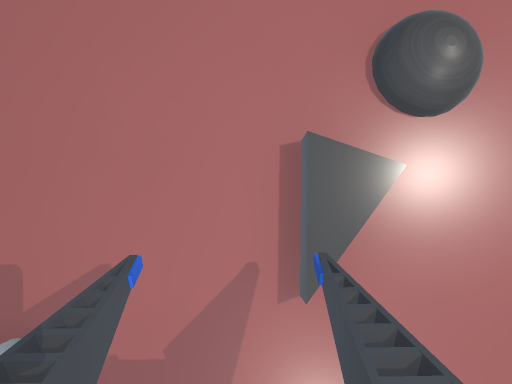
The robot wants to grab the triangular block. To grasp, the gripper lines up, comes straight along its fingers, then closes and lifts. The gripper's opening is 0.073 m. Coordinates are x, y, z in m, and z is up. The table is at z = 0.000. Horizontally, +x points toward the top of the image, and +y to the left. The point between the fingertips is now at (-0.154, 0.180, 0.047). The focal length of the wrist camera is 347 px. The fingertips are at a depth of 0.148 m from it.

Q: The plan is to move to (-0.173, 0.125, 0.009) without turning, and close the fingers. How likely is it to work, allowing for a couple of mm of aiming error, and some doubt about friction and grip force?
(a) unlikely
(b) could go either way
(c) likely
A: c

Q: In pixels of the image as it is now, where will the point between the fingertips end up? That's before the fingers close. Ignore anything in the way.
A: (335, 288)

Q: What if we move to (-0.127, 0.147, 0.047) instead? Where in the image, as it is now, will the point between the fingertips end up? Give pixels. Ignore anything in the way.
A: (302, 197)

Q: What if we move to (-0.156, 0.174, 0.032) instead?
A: (241, 260)

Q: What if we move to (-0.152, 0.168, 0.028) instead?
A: (255, 251)

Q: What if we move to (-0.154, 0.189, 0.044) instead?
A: (208, 258)

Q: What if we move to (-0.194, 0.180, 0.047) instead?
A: (227, 358)

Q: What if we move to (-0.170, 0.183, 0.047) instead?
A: (219, 298)
